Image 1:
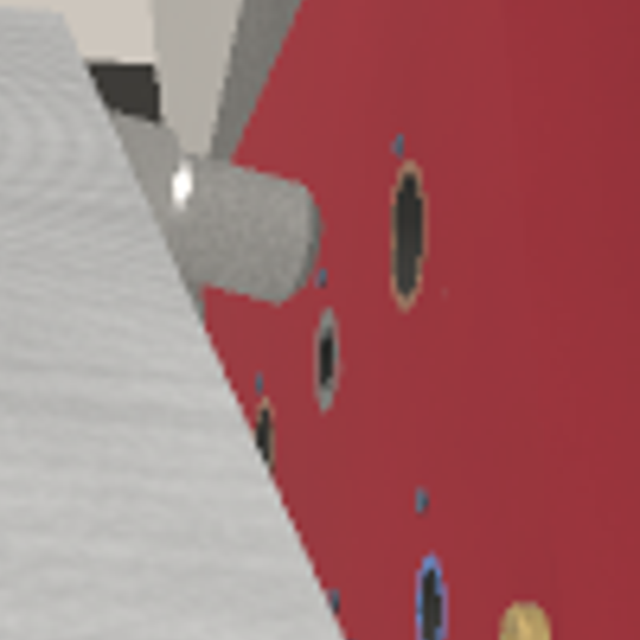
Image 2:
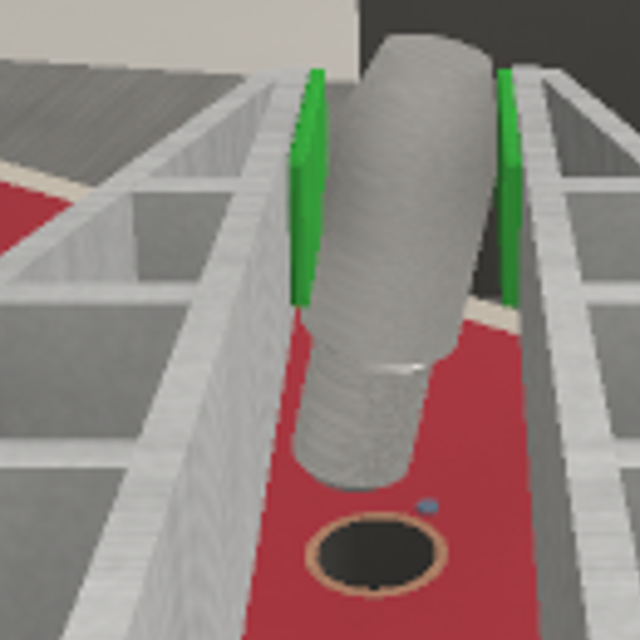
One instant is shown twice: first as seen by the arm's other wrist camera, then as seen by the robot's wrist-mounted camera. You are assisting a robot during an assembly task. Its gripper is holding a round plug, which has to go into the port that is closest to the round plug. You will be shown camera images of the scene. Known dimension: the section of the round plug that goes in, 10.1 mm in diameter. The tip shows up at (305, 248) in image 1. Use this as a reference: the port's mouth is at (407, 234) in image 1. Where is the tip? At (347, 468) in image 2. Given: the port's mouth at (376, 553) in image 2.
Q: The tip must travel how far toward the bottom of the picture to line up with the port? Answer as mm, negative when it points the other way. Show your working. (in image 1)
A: Tip at (305, 248), port at (407, 234)
Gap along the axis ≈ 8.4 mm
Pushed straight in, it lands at (402, 257)
Its miss has a component of 23.0 px toward the bottom of the picture
Scale that way ≈ 12.13 px/mm
Offset = 23.0 / 12.13 = 1.9 mm
Answer: -1.9

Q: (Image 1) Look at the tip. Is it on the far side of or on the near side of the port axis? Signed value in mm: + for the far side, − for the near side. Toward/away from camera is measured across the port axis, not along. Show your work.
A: Image 1: tip at (305, 248), port at (407, 234)
Image 2: tip at (347, 468), port at (376, 553)
Let g be the gap along the axis, d the offset away from image 1's camera, and s the offset downward in image 1
s ≈ 1.9 mm
In image 1 it looks 8.5 mm out along the axis: 0.97 g + 0.24 d = 8.5
In image 2 it looks -2.4 mm across the axis (right is positive): -0.53 d - 0.85 s = -2.4
Solving: g = 8.4 mm, d = 1.5 mm
Answer: +1.5

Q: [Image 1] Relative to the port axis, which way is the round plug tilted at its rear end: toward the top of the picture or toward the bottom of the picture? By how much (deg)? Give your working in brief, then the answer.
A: Tip at (305, 248)
10 mm back along its center line: (196, 217)
If it were straight, that would be at (190, 237)
The difference has a component of 20.8 px toward the top of the picture
At about 12.15 px/mm, that's 20.8 / 12.15 = 1.7 mm
Its rear end leans asin(1.7 / 10) = 10° that way, so its tip points toward the bottom of the picture
Answer: 10° up
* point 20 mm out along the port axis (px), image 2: (373, 347)
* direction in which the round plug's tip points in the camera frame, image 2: [-0.21, 0.93, 0.31]
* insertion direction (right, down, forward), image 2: [0.00, 0.95, 0.32]
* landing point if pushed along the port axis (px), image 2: (349, 552)
